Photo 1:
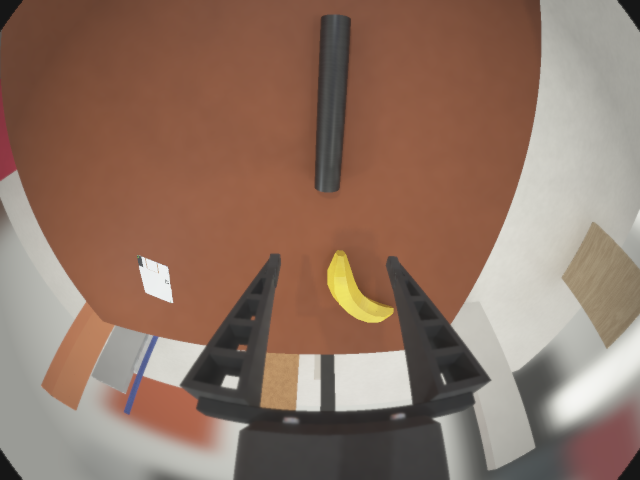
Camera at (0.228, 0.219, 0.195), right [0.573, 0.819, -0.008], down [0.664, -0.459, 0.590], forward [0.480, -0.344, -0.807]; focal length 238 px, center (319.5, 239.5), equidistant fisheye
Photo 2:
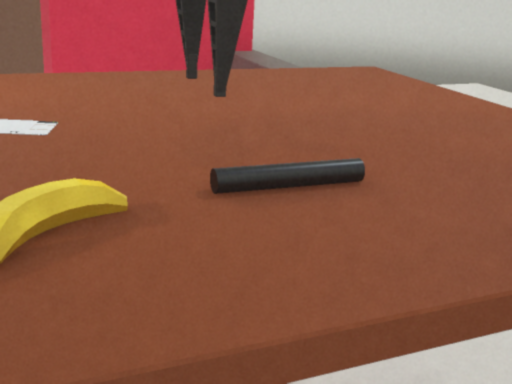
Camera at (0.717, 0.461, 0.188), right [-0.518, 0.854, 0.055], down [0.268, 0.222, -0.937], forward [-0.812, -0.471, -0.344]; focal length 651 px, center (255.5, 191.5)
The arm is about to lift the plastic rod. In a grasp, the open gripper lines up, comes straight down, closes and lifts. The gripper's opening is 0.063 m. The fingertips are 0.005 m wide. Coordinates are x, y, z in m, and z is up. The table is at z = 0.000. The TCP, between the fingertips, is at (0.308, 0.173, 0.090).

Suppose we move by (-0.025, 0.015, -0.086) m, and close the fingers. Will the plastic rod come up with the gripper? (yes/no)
yes

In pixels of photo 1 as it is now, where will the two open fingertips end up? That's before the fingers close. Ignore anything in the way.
(290, 164) and (366, 166)

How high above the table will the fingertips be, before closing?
0.004 m
